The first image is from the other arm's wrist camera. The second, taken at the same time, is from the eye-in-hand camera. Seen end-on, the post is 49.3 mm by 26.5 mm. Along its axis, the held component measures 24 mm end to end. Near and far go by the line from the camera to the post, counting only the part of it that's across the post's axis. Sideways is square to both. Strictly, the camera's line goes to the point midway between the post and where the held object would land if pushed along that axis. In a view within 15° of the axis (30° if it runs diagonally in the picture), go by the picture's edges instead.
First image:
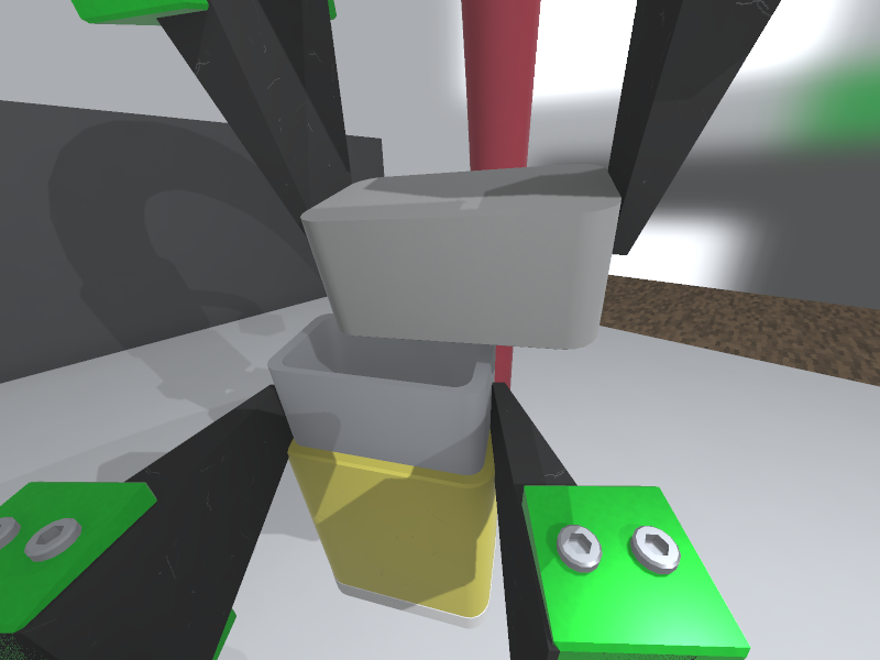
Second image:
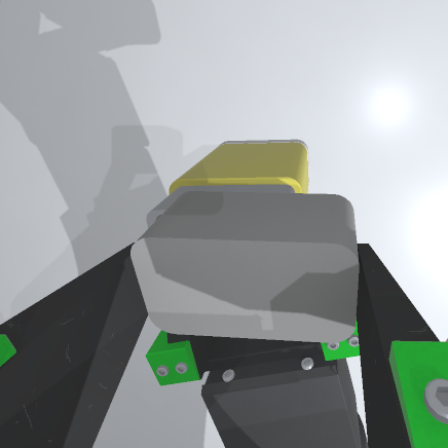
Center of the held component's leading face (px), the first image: [465, 301]
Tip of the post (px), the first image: [386, 346]
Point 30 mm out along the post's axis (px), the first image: [367, 214]
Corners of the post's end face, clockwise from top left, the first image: [259, 368], [321, 312], [498, 326], [483, 396]
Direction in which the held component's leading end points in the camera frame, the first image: [0.11, 0.81, 0.57]
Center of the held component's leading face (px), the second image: [265, 237]
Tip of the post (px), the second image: [221, 244]
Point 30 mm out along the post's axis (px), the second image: [188, 301]
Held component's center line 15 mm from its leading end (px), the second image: [254, 268]
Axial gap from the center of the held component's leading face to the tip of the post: 9.2 mm
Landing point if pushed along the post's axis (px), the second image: [269, 223]
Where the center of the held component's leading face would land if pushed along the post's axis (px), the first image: [465, 335]

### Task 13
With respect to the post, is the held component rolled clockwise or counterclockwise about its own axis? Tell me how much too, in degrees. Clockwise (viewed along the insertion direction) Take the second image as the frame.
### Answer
1° clockwise

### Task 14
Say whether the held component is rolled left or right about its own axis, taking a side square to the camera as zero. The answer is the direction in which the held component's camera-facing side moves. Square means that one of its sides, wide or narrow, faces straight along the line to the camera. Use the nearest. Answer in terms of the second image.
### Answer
Left

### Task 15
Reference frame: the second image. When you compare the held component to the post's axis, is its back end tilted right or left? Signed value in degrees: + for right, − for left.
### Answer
0

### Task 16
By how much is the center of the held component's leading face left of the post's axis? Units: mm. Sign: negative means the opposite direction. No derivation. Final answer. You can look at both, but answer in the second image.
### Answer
-12.3

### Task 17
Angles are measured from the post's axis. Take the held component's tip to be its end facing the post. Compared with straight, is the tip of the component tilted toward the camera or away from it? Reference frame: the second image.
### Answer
The tip is tilted 6° toward the camera.

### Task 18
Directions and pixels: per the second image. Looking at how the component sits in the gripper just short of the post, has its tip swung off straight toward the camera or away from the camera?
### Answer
Its tip has swung 6° toward the camera.

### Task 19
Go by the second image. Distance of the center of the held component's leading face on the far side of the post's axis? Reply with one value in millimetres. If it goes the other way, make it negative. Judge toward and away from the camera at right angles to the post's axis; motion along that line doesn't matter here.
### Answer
-14.6

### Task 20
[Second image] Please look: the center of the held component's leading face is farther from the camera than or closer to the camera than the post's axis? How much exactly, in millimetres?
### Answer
14.6 mm closer
